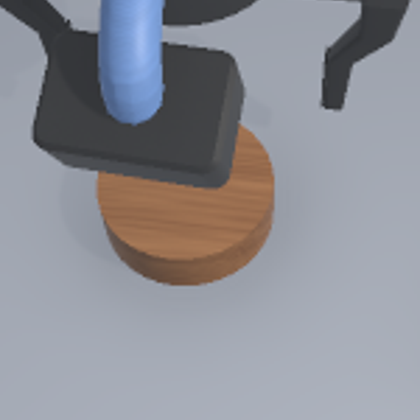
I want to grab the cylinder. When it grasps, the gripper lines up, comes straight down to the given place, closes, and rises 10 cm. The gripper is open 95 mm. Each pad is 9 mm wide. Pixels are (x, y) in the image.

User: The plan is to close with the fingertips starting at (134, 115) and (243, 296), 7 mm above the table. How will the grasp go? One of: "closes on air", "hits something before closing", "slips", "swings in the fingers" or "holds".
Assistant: holds
